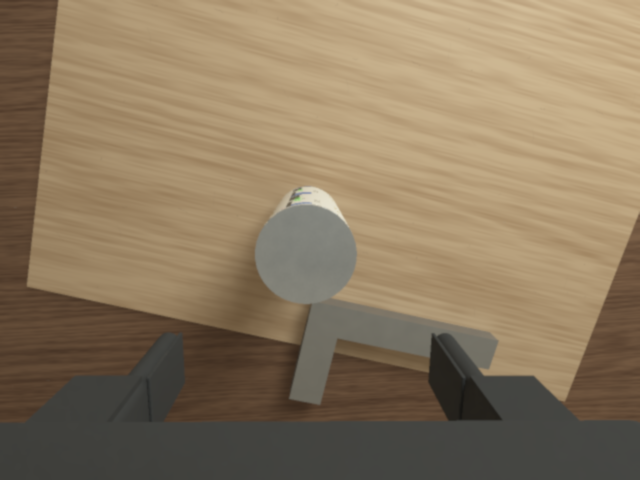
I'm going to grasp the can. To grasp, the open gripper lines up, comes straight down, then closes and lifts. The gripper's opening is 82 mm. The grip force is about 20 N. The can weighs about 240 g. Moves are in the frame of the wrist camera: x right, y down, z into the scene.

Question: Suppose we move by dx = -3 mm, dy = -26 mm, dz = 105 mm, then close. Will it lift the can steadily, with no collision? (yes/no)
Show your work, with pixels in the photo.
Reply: Open fingertips: (237, 261) and (376, 262)
Their height above the table: 107 mm
Way in: clear.
The fingers overlap it by 27 mm from their tips.
Width at the pads: 52 mm
Once gripped, the pads press on it head-on.
Weight: about 240 g
Center of mass: (306, 232), 11 mm horizontally from the middle of where it's gripped
The pads can hold that.
Answer: yes
